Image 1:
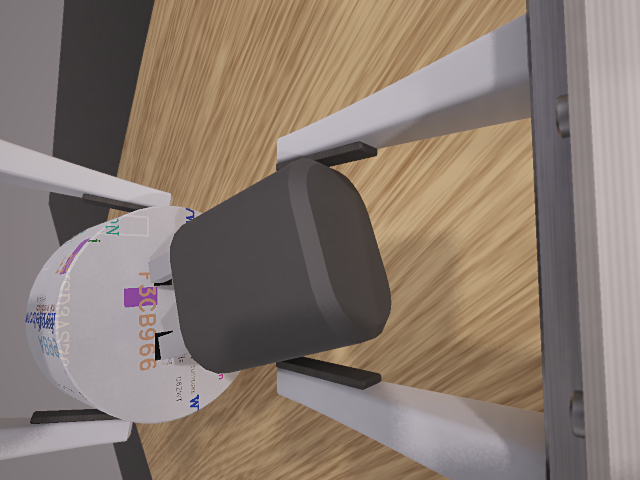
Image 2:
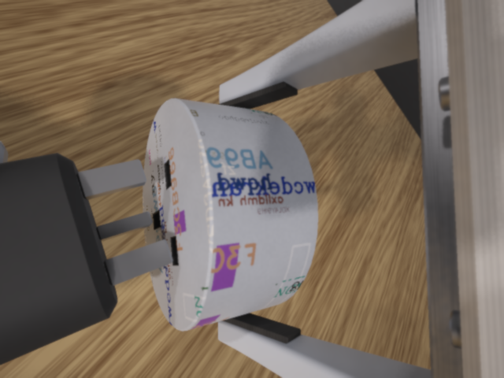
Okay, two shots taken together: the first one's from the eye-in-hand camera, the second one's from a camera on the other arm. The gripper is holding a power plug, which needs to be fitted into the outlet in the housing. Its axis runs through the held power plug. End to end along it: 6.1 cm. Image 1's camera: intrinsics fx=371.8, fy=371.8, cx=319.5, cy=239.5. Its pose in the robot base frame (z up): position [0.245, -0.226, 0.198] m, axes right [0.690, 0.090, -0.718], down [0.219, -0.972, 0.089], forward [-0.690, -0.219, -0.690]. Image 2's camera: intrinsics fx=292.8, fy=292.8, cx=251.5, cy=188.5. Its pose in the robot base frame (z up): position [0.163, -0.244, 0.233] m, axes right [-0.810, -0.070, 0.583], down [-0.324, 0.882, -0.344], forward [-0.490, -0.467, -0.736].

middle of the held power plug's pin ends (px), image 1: (187, 307)
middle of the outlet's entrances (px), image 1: (192, 305)
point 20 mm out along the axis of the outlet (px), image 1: (228, 305)
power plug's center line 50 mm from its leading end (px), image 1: (315, 257)
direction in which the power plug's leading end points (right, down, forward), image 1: [-0.80, 0.33, 0.50]
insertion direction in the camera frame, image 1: [-0.76, 0.12, 0.64]
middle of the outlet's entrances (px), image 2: (162, 216)
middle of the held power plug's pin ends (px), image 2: (152, 215)
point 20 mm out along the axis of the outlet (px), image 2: (88, 221)
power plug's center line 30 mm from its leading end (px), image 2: (30, 252)
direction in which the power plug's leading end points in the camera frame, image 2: [0.85, -0.27, 0.45]
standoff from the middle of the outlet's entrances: 3.8 mm
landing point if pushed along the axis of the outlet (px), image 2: (165, 214)
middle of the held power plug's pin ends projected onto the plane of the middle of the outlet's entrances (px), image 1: (181, 307)

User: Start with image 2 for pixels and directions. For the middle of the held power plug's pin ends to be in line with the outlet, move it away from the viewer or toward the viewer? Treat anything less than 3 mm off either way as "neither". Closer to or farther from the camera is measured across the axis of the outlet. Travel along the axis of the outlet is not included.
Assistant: away

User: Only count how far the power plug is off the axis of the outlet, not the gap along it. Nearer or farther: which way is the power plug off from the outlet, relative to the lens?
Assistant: Nearer

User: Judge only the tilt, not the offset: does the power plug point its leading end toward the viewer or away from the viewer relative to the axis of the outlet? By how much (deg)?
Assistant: toward, 6°

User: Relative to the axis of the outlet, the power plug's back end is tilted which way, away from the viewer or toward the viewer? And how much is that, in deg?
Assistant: away, 6°

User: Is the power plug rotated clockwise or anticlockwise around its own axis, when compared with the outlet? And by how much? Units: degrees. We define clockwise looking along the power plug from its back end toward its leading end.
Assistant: 0°

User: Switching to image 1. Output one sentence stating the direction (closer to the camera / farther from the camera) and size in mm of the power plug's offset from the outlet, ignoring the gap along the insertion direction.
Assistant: The power plug is 3.8 mm closer to the camera.

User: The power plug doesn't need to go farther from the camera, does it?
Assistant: Yes, it does.
